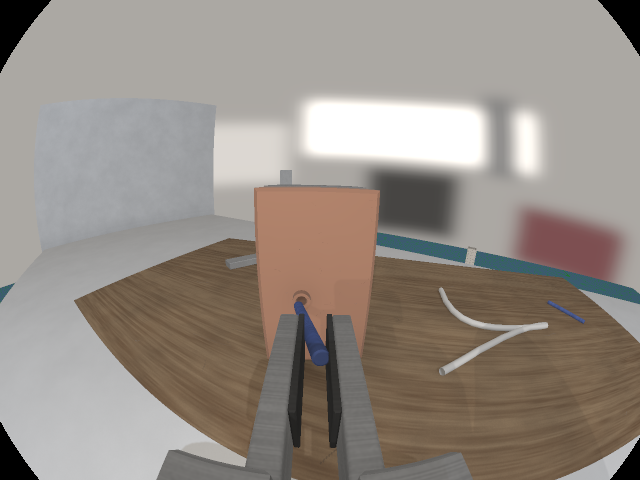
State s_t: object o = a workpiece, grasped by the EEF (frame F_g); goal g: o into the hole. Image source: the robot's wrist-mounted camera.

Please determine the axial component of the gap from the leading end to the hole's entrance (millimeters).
1.7

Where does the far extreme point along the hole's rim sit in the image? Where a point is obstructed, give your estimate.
(301, 305)

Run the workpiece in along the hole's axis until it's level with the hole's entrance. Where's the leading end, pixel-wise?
(298, 304)

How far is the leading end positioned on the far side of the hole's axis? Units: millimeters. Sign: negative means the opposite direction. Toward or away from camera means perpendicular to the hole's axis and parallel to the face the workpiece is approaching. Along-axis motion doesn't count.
1.7

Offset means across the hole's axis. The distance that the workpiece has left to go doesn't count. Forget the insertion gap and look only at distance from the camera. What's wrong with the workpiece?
Too far from the camera.

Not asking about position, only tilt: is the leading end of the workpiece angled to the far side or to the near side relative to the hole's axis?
far side

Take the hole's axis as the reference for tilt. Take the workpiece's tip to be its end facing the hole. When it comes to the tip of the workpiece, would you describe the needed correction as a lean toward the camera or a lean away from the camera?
Toward

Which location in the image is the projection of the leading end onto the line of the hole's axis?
(301, 303)

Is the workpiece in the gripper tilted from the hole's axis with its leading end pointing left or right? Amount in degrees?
6° left

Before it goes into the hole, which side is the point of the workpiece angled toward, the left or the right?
It's angled toward the left.

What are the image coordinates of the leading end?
(298, 305)

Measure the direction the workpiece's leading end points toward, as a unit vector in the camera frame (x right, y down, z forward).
[-0.20, 0.03, 0.98]

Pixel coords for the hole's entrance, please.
(301, 301)
